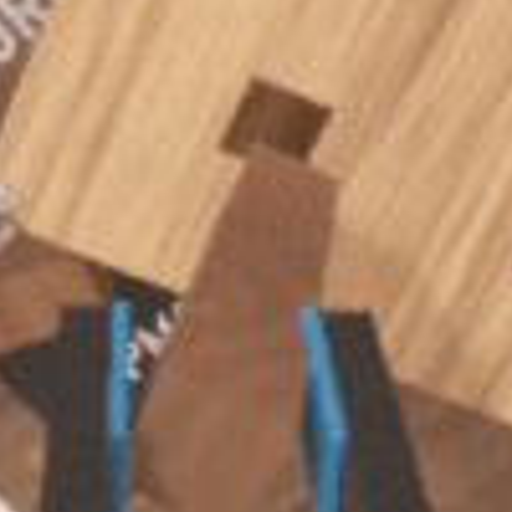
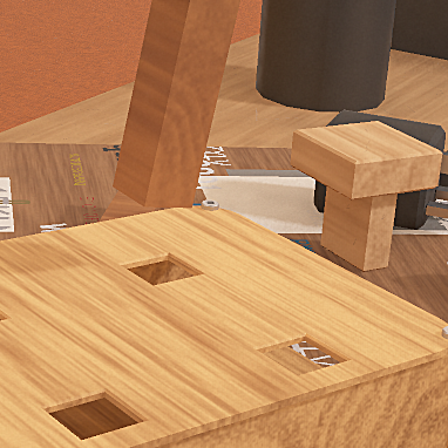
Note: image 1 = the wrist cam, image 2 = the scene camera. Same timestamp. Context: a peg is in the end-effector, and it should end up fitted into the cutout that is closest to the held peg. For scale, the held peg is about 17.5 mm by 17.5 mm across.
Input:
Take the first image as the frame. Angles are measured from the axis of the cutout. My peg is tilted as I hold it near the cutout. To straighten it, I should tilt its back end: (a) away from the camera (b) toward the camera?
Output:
a
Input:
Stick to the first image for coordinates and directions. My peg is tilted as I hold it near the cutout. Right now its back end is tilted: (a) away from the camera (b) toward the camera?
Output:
b
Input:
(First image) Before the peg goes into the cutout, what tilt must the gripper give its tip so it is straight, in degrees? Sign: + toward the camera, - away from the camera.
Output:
+7°
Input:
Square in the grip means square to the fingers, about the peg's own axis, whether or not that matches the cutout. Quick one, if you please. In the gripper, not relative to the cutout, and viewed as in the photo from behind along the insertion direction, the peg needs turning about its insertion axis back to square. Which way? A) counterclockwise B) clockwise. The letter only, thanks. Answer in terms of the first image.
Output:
A
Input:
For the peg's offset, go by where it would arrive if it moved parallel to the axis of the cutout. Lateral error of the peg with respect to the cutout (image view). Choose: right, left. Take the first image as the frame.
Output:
Left
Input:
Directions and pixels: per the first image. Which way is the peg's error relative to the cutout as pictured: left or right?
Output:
Left
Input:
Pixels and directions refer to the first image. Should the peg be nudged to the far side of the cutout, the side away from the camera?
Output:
No
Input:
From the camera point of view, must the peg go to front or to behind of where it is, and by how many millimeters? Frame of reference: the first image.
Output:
To front, 5 mm
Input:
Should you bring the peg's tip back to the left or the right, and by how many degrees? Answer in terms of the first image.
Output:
The left, 8°
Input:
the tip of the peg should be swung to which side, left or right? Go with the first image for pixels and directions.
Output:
left
